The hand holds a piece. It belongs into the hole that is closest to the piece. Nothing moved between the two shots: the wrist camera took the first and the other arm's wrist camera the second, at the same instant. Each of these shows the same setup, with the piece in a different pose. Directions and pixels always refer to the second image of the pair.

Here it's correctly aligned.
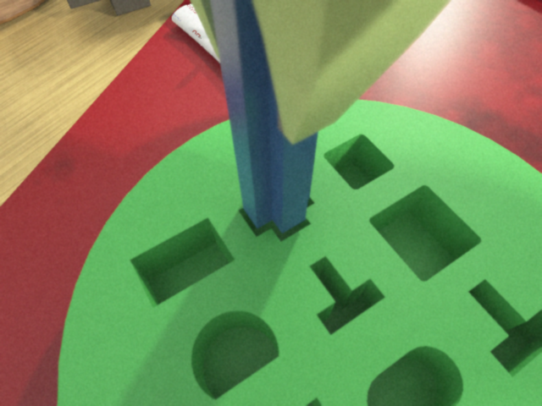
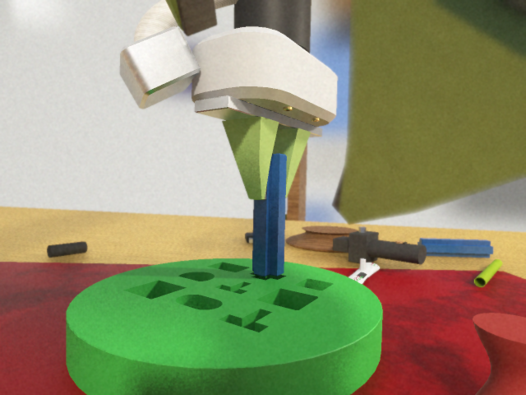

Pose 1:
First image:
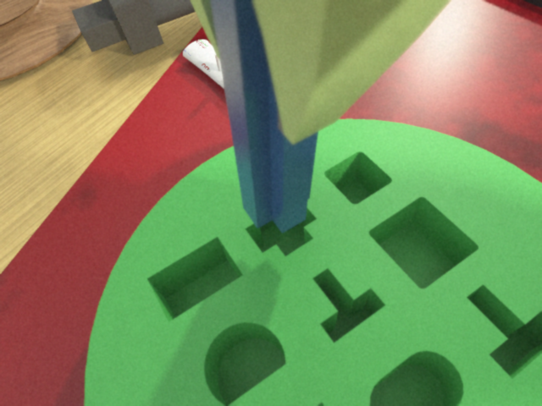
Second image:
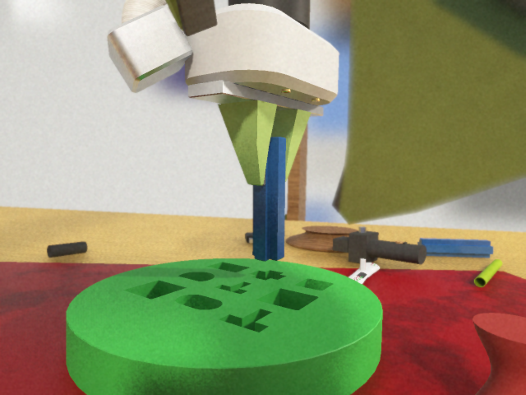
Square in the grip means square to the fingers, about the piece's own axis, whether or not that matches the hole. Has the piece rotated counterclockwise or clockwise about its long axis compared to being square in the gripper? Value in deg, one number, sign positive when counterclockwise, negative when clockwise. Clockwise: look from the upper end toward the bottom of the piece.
0

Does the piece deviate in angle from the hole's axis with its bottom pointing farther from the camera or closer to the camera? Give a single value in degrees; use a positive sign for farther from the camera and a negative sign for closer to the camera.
5

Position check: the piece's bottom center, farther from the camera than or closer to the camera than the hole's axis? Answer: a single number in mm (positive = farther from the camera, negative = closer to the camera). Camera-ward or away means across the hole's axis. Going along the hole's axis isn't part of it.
0.6
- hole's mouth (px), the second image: (267, 274)
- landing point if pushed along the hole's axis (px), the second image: (267, 274)
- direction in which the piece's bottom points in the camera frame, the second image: [-0.01, 0.99, 0.13]

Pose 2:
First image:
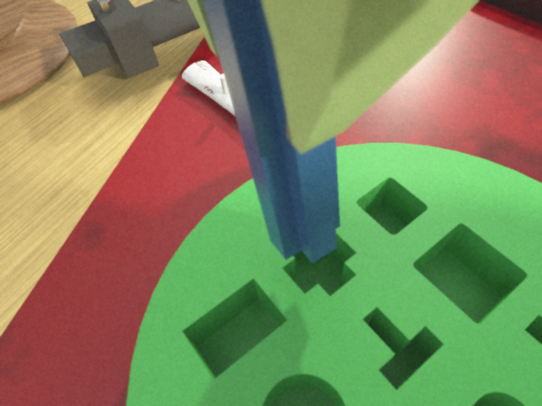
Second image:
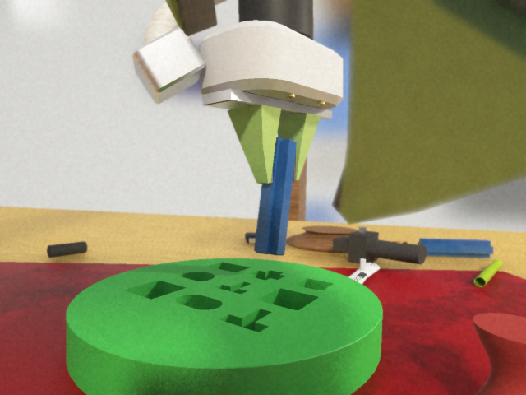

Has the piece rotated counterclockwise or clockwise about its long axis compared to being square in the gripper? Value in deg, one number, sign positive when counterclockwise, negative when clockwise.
0

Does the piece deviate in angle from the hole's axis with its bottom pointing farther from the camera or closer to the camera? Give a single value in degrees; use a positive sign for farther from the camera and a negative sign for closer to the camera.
-8

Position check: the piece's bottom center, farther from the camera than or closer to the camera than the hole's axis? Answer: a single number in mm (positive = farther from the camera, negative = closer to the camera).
4.7
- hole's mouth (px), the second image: (267, 274)
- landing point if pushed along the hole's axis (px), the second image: (268, 272)
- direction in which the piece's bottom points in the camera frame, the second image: [-0.11, 0.99, -0.10]
